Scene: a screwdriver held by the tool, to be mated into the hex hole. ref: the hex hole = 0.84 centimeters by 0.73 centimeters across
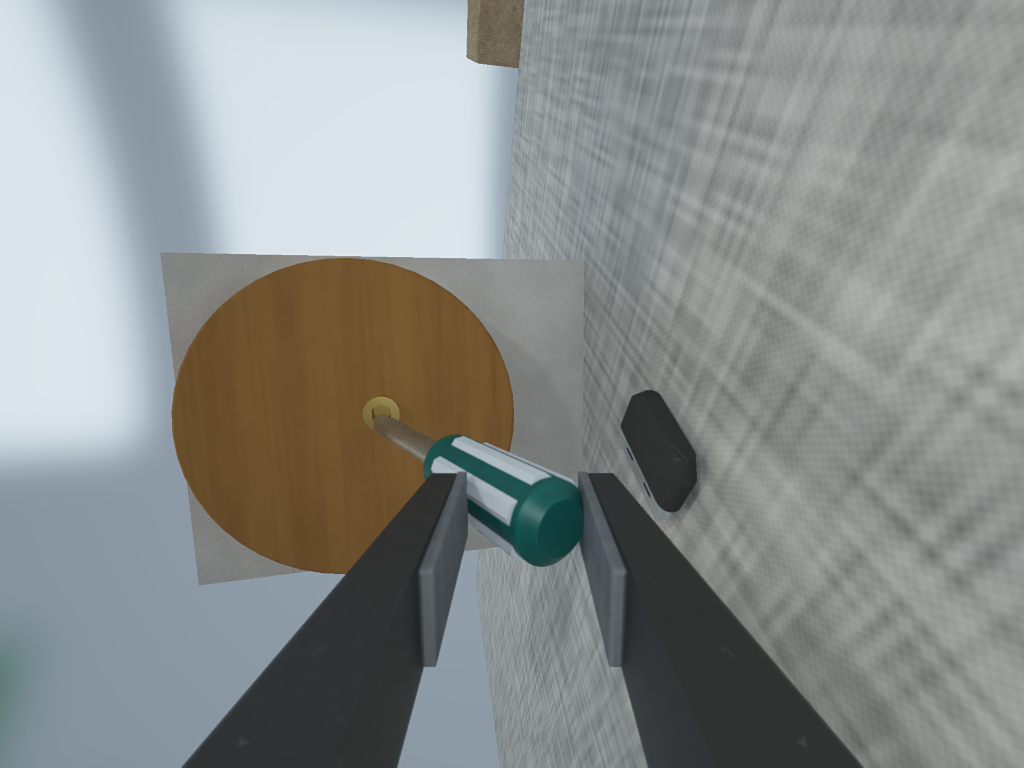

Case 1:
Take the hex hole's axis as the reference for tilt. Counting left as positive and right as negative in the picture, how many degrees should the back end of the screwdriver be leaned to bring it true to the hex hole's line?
20°
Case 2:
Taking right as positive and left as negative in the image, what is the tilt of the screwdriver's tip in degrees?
-20°
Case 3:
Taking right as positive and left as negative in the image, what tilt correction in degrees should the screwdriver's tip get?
20°
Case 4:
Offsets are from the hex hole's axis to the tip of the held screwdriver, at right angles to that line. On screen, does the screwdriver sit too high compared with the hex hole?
No
